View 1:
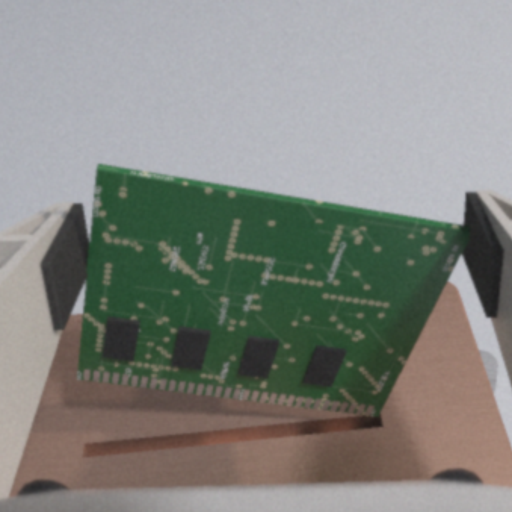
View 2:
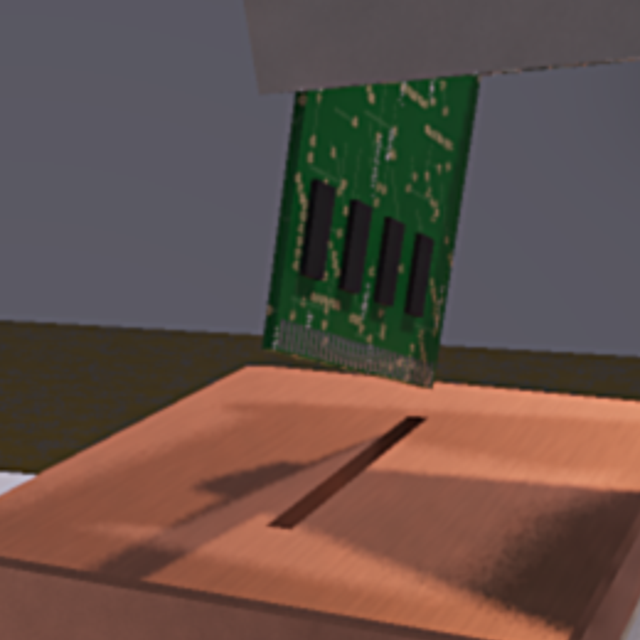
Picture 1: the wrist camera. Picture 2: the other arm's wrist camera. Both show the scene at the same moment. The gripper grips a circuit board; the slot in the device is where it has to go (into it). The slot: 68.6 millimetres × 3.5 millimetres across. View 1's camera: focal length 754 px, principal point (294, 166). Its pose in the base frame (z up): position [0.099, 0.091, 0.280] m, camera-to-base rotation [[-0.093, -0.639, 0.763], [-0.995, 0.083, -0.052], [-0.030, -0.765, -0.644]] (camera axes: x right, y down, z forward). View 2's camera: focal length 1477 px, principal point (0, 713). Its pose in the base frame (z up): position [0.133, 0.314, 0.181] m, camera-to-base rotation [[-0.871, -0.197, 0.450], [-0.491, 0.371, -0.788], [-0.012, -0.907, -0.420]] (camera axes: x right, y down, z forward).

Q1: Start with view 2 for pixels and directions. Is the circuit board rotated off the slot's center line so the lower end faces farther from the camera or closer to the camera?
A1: closer

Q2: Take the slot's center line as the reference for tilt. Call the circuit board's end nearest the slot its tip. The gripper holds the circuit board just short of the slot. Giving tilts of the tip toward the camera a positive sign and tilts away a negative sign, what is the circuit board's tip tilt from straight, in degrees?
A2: +15°

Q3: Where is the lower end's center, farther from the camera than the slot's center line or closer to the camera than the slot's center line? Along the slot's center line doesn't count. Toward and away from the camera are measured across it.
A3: farther

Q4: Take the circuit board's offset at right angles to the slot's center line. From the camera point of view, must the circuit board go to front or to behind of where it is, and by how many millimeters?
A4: To front, 1.1 mm

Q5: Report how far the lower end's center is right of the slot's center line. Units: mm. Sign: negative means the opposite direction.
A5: -1.1

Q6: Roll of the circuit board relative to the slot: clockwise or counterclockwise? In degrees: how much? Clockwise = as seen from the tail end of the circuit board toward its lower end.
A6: clockwise, 5°

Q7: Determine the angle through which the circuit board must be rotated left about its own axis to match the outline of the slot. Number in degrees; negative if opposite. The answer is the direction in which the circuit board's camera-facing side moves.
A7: -5
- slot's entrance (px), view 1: (234, 435)
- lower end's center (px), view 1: (232, 396)
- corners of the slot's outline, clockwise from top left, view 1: (84, 443), (380, 413), (383, 427), (82, 457)
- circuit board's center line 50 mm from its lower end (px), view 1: (282, 231)
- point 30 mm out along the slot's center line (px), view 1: (222, 356)
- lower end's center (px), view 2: (357, 372)
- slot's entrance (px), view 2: (357, 465)
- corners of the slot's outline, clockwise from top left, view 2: (265, 526), (408, 415), (429, 417), (291, 530)
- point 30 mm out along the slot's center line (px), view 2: (376, 256)
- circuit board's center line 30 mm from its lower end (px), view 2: (389, 156)
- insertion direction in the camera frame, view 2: [0.01, 0.91, 0.42]
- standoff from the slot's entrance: 13.5 mm
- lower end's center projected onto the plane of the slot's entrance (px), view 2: (349, 463)
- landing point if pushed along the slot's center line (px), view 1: (237, 429)
